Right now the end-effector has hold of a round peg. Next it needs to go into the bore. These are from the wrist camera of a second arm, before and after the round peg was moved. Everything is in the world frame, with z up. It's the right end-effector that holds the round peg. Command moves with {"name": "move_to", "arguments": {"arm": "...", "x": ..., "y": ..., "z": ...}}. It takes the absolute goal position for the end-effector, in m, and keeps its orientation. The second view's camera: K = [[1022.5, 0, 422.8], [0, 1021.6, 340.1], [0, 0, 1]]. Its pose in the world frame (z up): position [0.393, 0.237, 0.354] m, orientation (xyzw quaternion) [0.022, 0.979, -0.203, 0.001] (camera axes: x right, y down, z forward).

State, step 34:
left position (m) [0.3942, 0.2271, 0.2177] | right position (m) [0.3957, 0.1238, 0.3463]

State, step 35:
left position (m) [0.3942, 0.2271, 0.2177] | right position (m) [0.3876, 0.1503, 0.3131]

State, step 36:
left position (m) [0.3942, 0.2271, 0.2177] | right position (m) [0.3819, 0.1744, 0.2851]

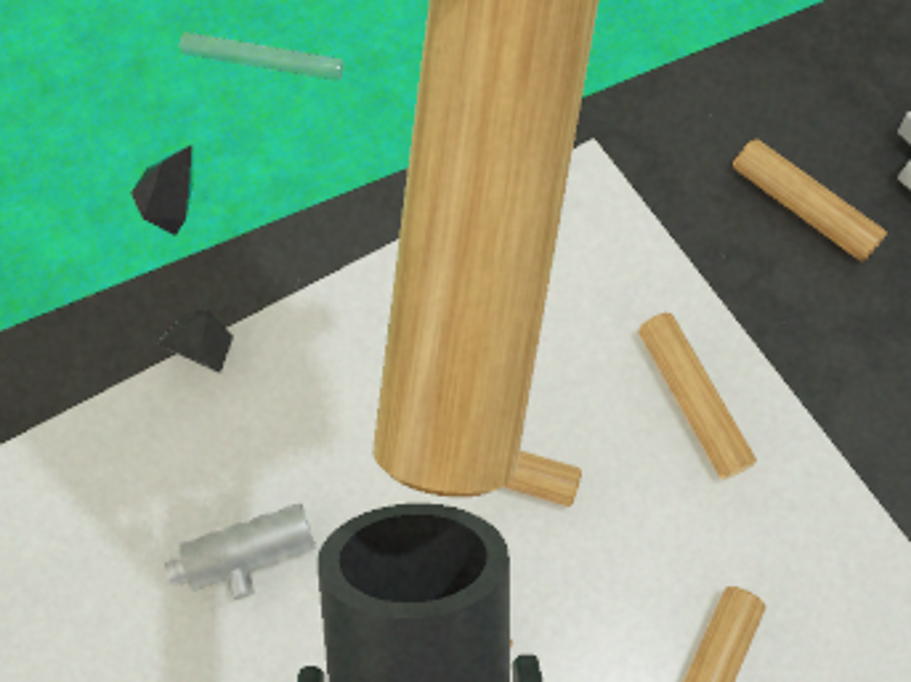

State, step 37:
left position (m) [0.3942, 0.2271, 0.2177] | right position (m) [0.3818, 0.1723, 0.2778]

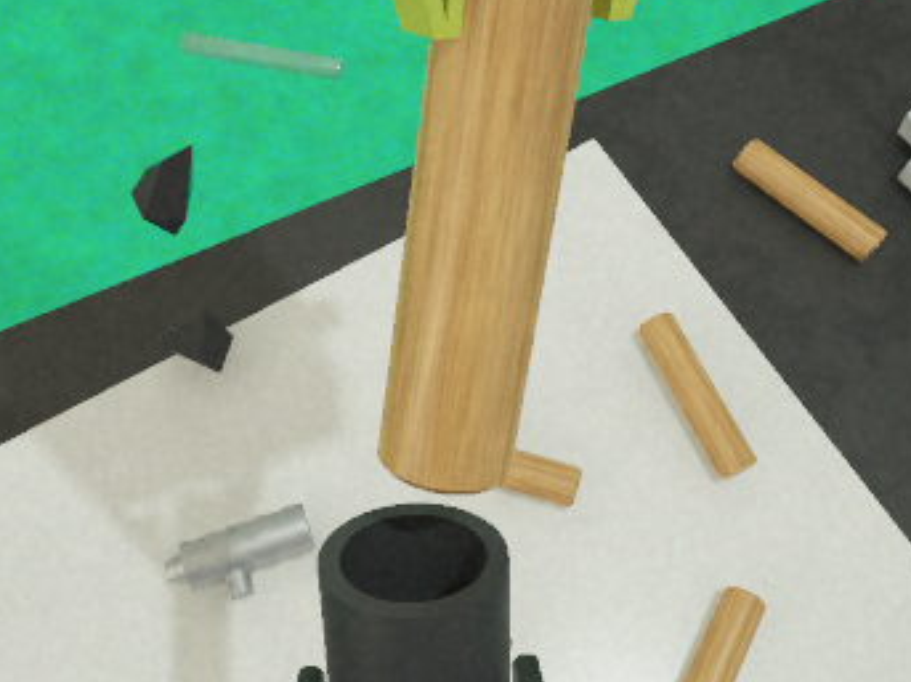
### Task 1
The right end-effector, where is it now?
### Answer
[0.3818, 0.1723, 0.2778]
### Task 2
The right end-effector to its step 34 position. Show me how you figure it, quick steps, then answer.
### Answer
Now at [0.3818, 0.1723, 0.2778]
Move by [0.0139, -0.0485, 0.0685]
x: 0.3818 + 0.0139 = 0.3957
y: 0.1723 - 0.0485 = 0.1238
z: 0.2778 + 0.0685 = 0.3463
Final answer: {"name": "move_to", "arguments": {"arm": "right", "x": 0.3957, "y": 0.1238, "z": 0.3463}}
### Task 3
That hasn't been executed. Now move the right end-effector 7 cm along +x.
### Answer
{"name": "move_to", "arguments": {"arm": "right", "x": 0.4518, "y": 0.1723, "z": 0.2778}}
